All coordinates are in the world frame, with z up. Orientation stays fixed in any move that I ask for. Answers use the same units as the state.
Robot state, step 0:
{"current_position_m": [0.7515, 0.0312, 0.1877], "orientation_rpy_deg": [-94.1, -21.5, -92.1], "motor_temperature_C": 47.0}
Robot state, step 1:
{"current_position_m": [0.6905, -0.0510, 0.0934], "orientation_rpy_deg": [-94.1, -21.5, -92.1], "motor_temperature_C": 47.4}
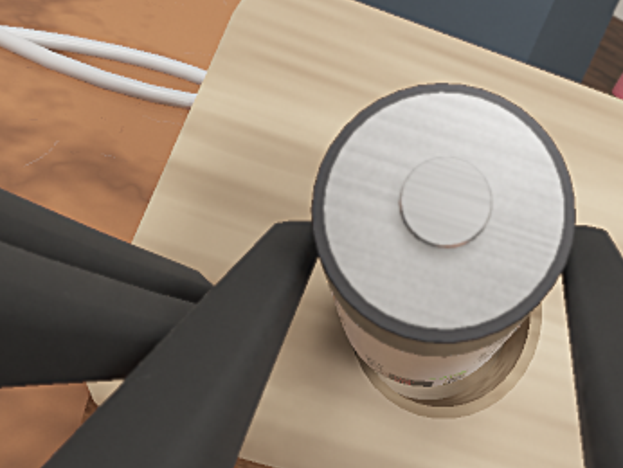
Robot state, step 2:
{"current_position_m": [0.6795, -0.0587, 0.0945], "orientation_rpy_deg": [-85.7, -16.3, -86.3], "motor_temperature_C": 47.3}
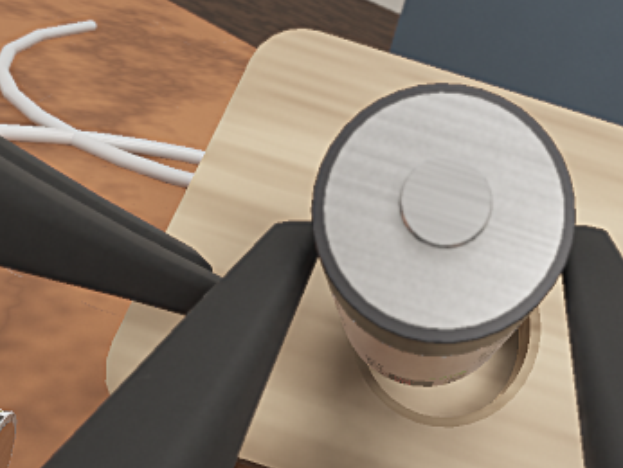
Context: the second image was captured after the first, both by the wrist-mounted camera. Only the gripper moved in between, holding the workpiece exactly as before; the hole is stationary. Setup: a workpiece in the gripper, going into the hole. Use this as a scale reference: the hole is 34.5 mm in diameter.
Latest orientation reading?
[-85.7, -16.3, -86.3]

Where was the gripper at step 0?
[0.7515, 0.0312, 0.1877]

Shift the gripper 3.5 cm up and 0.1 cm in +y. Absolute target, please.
[0.6795, -0.0577, 0.1295]
